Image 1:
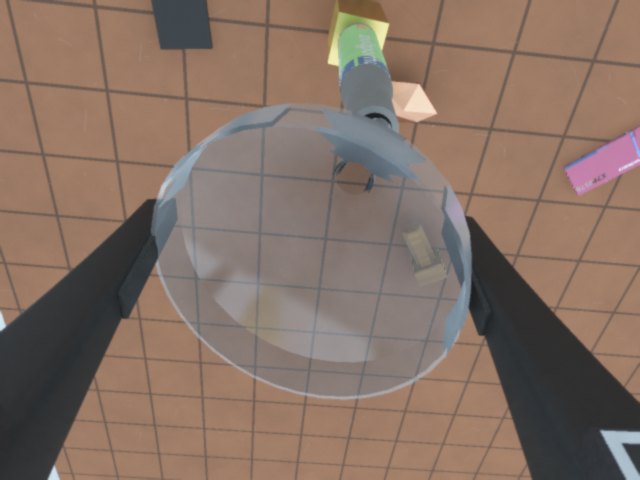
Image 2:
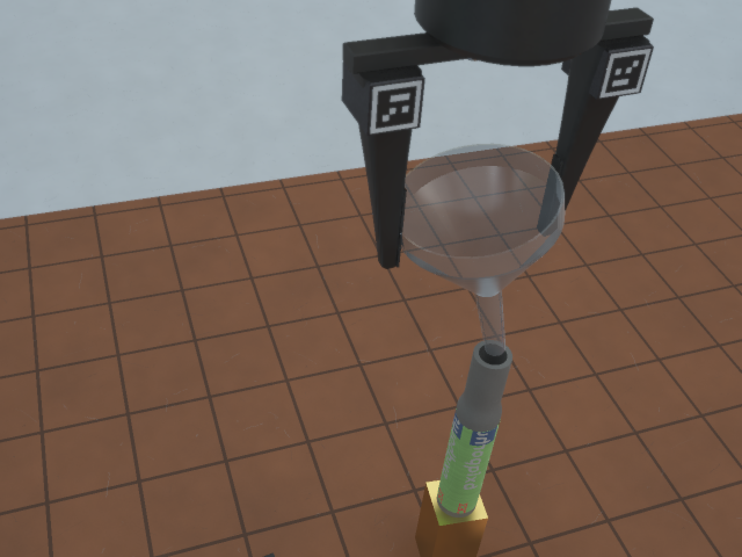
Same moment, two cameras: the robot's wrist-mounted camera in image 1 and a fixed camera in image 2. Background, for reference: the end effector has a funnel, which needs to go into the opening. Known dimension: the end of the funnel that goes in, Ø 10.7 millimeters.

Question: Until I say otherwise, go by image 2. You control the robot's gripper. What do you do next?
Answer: Tilt the funnel's rear end 13° right and 7° away from the camera, pivoting on its tip. Move the funnel 1.5 mm towards the camera. Then guide it straight in.
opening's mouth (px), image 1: (373, 130)
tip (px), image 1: (378, 130)
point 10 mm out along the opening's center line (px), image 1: (376, 143)
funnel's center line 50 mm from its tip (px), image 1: (342, 200)
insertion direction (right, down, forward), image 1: [0.00, -0.56, 0.83]
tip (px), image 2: (495, 347)
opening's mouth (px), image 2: (493, 354)
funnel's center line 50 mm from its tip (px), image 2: (484, 264)
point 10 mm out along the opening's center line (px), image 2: (497, 337)
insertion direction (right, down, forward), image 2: [-0.07, 0.73, 0.68]
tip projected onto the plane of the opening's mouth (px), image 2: (494, 352)
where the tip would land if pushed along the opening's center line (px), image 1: (377, 127)
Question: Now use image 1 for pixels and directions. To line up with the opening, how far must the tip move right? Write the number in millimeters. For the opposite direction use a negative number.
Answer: -1.4
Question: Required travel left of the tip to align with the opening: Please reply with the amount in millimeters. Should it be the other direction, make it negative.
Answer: +1.4
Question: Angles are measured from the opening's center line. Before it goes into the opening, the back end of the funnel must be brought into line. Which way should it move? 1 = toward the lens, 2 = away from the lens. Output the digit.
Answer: 2
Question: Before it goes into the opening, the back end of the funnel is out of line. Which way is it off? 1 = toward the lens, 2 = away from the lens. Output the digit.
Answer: 1
